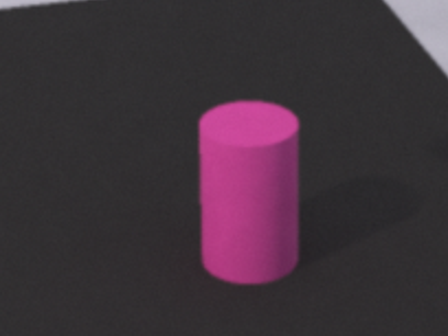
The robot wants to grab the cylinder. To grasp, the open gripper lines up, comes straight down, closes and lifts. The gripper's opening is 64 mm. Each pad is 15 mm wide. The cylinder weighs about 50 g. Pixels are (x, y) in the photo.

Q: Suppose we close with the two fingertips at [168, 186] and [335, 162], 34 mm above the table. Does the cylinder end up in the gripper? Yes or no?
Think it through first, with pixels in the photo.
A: Way in: clear.
The fingers overlap it by 23 mm from their tips.
Width at the pads: 34 mm
Once gripped, the pads press on it about 5° from head-on.
Weight: about 50 g
Center of mass: [249, 192], 3 mm horizontally from the middle of where it's gripped
The pads can hold that.
Answer: Yes
